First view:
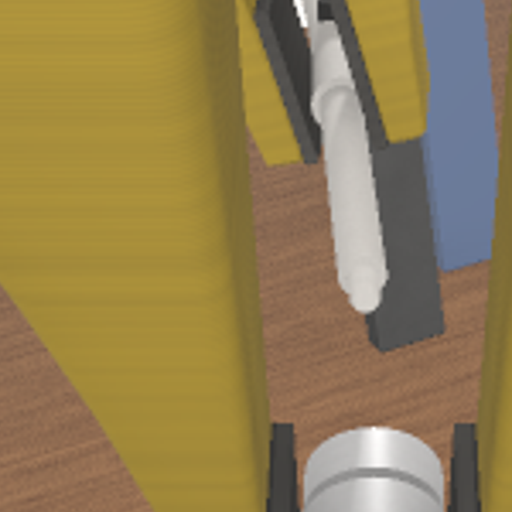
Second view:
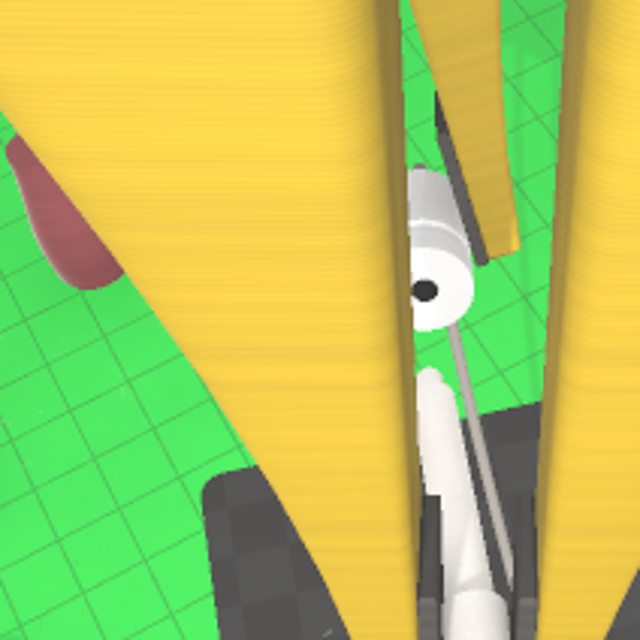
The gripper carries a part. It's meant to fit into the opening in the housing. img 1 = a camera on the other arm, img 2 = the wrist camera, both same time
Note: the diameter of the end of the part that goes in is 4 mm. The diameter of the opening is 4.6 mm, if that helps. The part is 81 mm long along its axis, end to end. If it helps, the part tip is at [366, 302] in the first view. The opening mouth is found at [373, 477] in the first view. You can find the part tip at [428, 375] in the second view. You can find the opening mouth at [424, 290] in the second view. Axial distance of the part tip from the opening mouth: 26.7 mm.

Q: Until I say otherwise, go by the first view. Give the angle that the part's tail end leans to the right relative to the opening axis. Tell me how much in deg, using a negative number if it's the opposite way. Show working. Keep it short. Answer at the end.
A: Tip at [366, 302]
50 mm back along its center line: [338, 91]
If it were straight, that would be at [367, 89]
The difference has a component of 28.5 px to the left
At about 6.64 px/mm, that's 28.5 / 6.64 = 4.3 mm
Its tail end leans asin(4.3 / 50) = 5° that way, so its tip points to the right
Final answer: -5
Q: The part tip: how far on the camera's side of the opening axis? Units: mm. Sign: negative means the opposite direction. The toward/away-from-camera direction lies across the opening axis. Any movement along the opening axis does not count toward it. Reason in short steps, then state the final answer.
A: The first view: tip at [366, 302], opening at [373, 477]
The second view: tip at [428, 375], opening at [424, 290]
Let g be the gap along the axis, d the offset away from the first view's camera, and s the offset to the right in the first view
s ≈ -1.0 mm
In the first view it looks 22.3 mm out along the axis: 0.72 g - 0.7 d = 22.3
In the second view it looks 12.3 mm out along the axis: 0.6 g + 0.77 d + 0.2 s = 12.3
Solving: g = 26.6 mm, d = -4.5 mm
Final answer: +4.5
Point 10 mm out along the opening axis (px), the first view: [373, 419]
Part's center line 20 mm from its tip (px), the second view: [445, 468]
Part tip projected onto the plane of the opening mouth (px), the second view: [422, 266]
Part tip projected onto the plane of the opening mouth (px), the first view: [365, 450]
